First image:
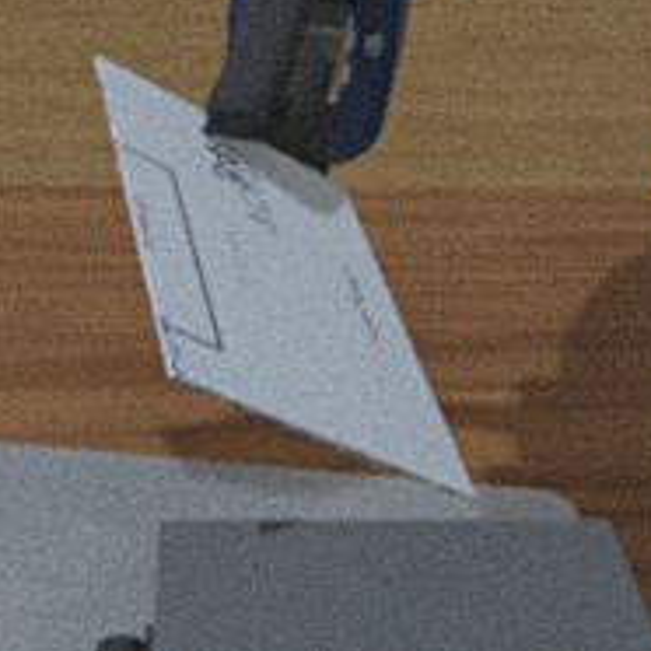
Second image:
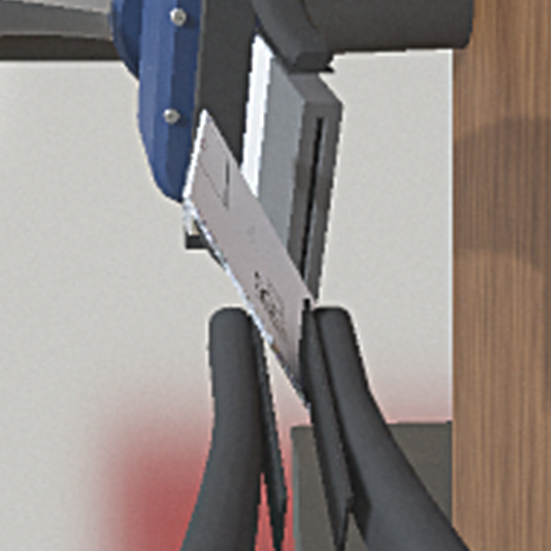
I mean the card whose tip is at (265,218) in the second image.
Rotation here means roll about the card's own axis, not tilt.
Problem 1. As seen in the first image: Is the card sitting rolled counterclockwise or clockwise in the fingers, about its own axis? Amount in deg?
clockwise, 30°
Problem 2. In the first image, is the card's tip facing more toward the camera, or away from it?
toward
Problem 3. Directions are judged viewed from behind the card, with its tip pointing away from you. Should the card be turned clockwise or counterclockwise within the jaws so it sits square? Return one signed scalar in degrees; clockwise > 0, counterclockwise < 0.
30
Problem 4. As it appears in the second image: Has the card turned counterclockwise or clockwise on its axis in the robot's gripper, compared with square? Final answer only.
counterclockwise
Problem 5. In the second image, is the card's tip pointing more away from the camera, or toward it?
away
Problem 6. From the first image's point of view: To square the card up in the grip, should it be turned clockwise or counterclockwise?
counterclockwise
